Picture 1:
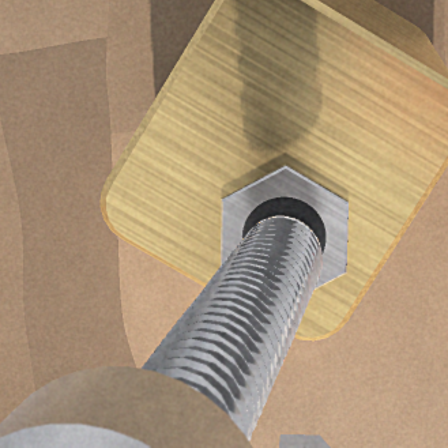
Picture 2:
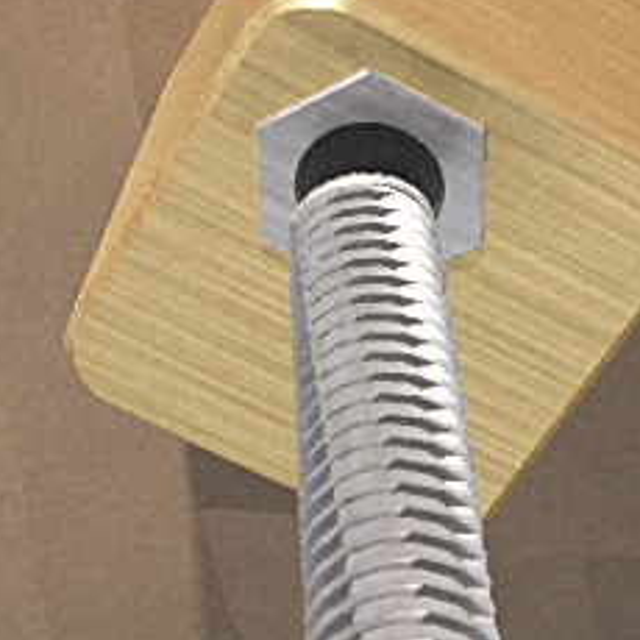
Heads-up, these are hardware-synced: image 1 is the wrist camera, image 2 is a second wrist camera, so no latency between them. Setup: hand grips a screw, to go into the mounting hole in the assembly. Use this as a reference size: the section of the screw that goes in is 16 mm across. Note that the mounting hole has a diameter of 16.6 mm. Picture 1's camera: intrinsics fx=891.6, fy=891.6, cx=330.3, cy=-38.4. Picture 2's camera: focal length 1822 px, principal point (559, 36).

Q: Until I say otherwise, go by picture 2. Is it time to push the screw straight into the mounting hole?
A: No. Tilt the screw's tail end 9° to the left and 5° nearer to the camera, pivoting on its tip. Then guide it straight in.
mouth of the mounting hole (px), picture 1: (284, 237)
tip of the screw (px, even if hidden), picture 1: (282, 256)
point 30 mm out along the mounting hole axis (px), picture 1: (276, 312)
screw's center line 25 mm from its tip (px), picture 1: (253, 305)
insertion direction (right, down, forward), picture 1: [-0.01, -0.10, 0.99]
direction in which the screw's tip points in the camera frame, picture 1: [0.13, 0.01, 0.99]
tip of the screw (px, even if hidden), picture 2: (362, 229)
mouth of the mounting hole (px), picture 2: (369, 188)
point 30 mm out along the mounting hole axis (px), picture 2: (342, 347)
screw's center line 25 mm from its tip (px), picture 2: (378, 392)
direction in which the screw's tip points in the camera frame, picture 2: [-0.15, -0.53, 0.84]
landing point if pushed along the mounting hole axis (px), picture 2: (369, 188)
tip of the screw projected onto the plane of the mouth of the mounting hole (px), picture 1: (284, 237)
